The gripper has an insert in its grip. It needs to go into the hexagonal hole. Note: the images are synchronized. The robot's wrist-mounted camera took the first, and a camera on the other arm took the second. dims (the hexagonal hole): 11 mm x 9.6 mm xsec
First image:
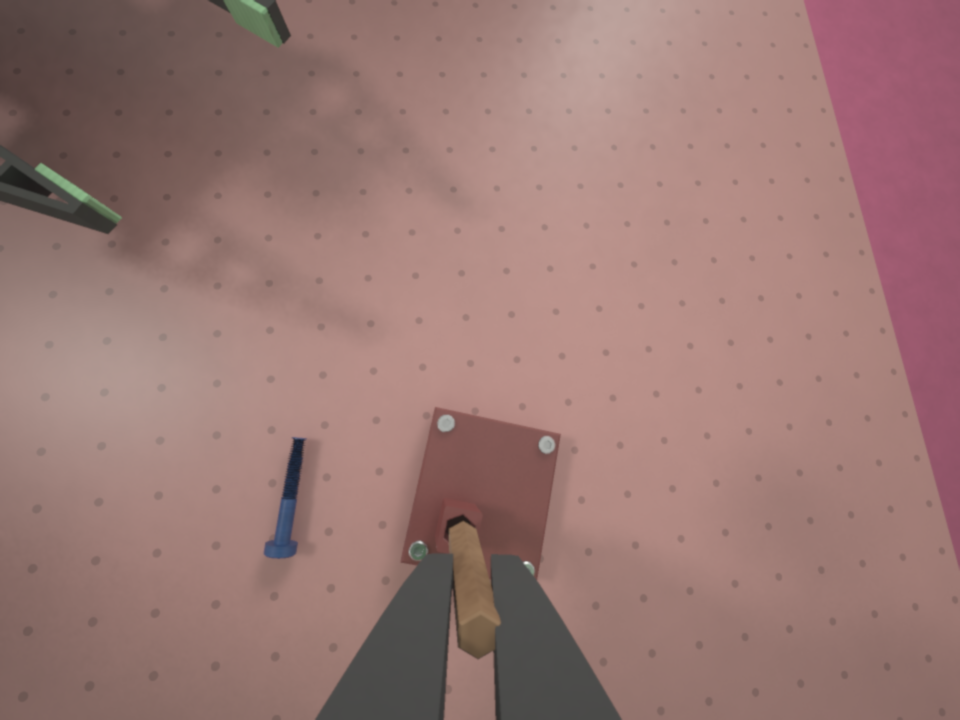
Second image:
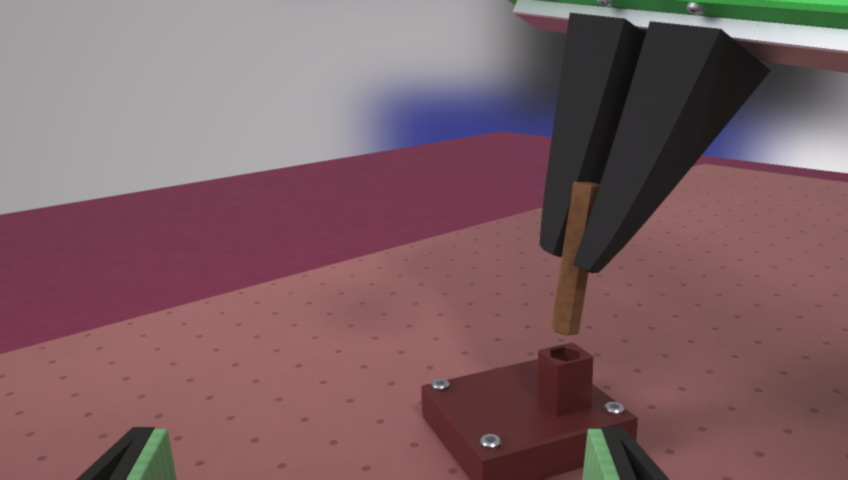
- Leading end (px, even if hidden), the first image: (462, 536)
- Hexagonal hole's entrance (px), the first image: (459, 531)
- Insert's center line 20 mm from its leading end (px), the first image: (467, 565)
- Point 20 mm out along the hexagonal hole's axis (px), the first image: (465, 547)
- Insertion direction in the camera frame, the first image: [-0.11, 0.18, 0.98]
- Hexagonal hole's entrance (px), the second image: (565, 353)
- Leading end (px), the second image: (564, 331)
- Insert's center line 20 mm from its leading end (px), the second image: (573, 273)
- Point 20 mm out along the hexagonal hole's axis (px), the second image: (566, 298)
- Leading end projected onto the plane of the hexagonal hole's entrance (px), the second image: (564, 353)
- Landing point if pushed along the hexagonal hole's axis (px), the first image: (460, 530)
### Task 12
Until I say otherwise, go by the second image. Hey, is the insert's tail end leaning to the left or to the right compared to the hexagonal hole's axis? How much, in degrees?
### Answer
7.0° right
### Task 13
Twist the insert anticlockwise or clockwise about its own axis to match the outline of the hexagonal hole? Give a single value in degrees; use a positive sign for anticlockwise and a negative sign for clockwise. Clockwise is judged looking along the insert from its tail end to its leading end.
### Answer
-9.6
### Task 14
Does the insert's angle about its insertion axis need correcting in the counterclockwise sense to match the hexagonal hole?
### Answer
No.
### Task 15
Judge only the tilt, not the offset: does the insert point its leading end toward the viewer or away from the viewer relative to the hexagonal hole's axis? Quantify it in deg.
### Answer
5.9° toward
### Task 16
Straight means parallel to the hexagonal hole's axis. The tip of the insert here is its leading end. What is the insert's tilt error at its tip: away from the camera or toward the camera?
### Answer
The tip is off by 5.9° toward the camera.
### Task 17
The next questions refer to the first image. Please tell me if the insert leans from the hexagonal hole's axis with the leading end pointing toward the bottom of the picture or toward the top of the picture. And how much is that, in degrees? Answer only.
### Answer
9.1° up
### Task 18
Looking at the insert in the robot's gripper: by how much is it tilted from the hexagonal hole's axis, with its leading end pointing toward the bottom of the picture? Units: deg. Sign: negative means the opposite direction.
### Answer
-9.1
